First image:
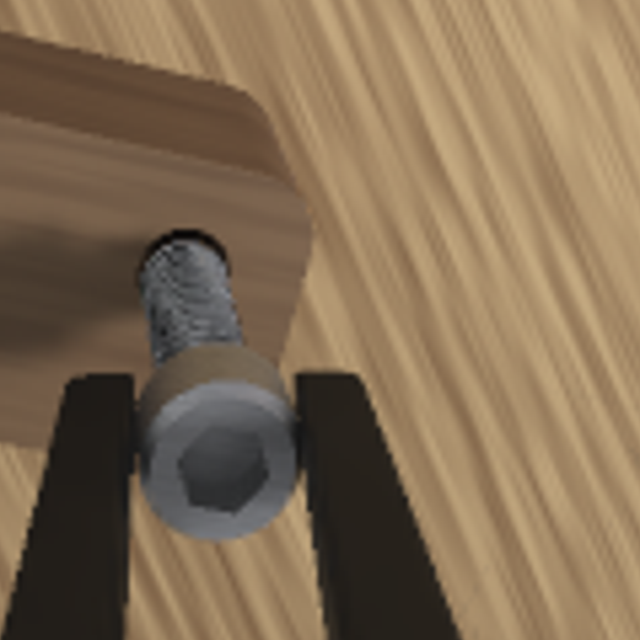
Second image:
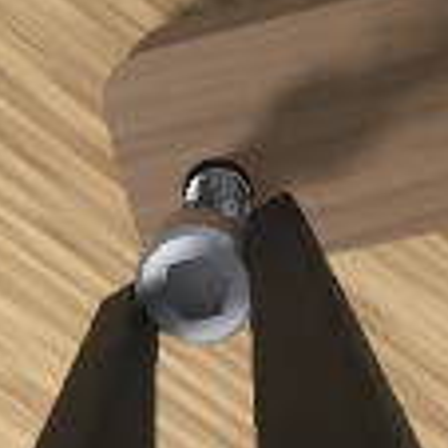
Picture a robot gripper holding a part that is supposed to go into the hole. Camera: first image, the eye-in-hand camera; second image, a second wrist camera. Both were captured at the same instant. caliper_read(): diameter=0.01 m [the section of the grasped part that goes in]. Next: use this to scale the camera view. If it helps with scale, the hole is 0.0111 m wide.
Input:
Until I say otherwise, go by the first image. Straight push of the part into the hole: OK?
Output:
Yes. It's lined up and straight, so guide it straight in.
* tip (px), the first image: (183, 279)
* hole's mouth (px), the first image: (184, 273)
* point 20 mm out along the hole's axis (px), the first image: (206, 381)
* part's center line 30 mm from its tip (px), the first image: (221, 457)
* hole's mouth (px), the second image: (217, 192)
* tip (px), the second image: (219, 197)
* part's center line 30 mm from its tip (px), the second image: (197, 283)
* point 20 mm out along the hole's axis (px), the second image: (203, 243)
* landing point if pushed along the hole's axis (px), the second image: (220, 193)
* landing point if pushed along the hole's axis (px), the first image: (181, 270)
